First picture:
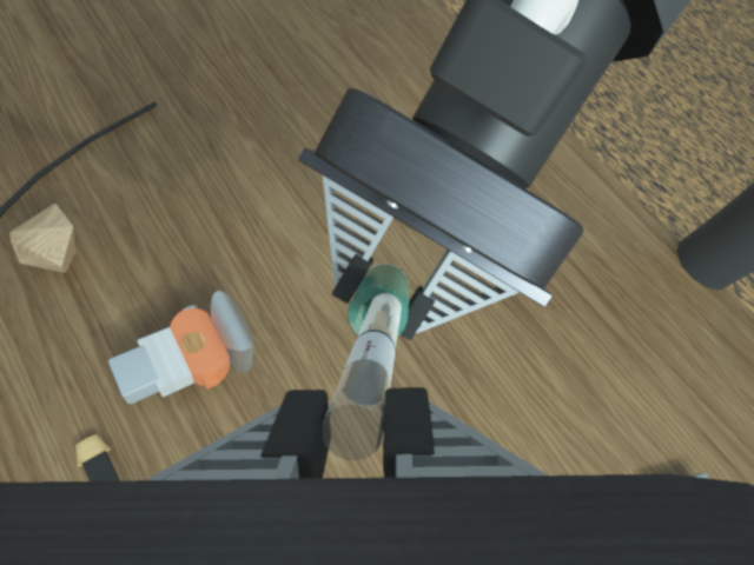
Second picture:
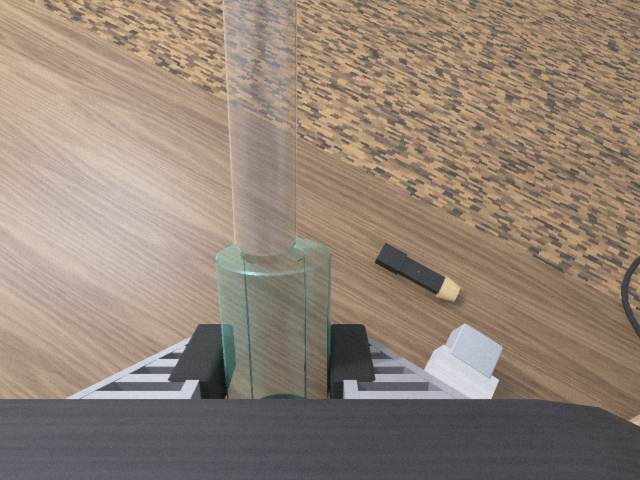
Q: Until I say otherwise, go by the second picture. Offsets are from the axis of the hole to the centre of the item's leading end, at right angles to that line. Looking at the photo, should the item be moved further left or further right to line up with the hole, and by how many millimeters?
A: Further right, 1.6 mm
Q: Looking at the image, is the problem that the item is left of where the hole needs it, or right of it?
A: It's left of it.
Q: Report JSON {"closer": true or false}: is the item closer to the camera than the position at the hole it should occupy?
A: {"closer": true}
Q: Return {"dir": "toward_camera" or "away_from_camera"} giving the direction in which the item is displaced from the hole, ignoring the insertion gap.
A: {"dir": "toward_camera"}
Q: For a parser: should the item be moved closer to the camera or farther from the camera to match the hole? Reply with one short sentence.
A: It should be moved farther from the camera.
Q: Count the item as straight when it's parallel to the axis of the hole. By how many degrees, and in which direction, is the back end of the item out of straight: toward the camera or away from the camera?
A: 2°, toward the camera
